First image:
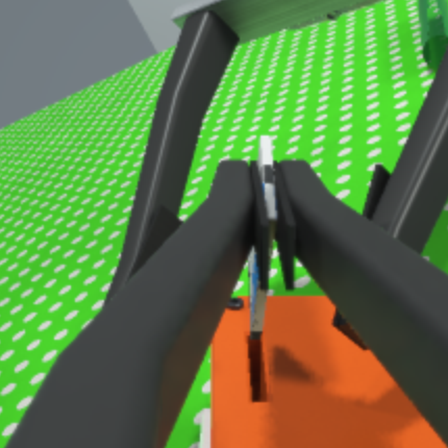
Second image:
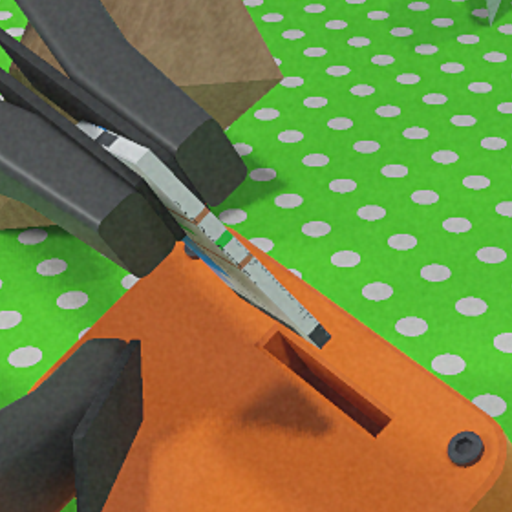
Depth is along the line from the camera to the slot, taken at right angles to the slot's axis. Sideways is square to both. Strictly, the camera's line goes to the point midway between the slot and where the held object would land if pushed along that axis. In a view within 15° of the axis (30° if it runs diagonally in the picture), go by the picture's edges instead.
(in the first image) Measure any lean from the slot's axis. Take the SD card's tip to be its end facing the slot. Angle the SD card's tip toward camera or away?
toward
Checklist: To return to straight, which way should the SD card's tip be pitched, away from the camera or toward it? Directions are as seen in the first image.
The tip should be pitched 19° toward the camera.
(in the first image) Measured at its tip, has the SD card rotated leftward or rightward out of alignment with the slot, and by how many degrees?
Leftward, 4°
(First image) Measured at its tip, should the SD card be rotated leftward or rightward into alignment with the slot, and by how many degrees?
Rightward, 4°
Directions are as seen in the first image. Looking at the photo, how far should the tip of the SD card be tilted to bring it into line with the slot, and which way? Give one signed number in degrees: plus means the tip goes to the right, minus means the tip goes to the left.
4°
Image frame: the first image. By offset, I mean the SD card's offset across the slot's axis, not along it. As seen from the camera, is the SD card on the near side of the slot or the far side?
far
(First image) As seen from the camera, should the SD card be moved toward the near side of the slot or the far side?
near
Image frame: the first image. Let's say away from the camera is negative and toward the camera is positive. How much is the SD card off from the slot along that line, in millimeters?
-1.6 mm
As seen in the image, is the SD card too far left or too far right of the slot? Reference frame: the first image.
Too far left
